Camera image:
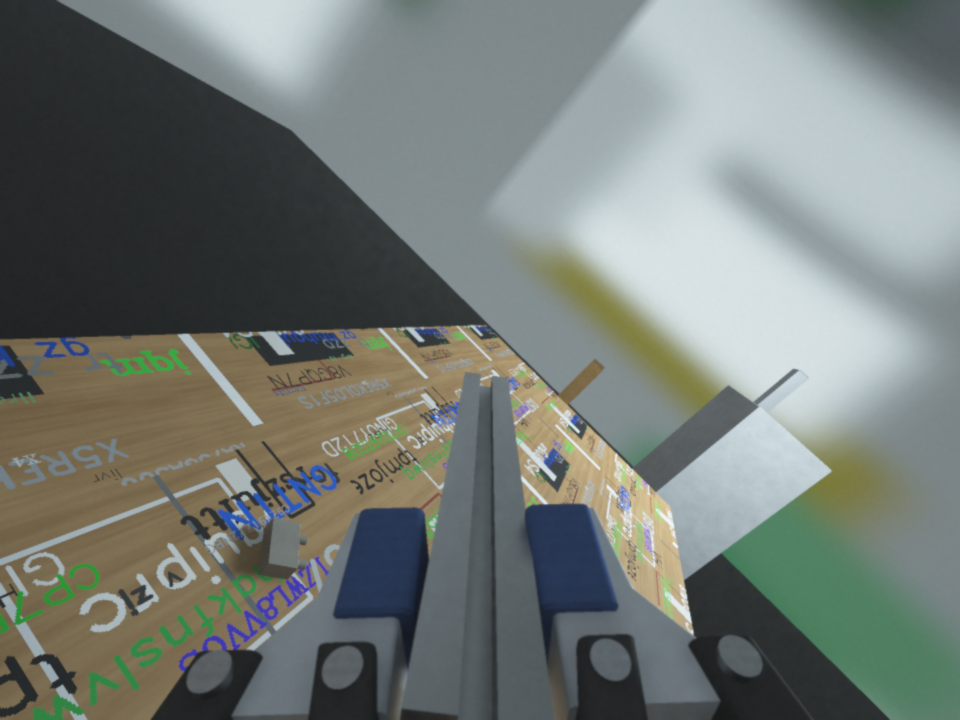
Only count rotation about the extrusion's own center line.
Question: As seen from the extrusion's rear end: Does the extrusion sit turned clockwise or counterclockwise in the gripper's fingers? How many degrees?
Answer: 8° clockwise
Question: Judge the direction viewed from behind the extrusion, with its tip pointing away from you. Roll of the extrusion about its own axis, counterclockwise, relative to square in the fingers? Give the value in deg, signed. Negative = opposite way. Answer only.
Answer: -8
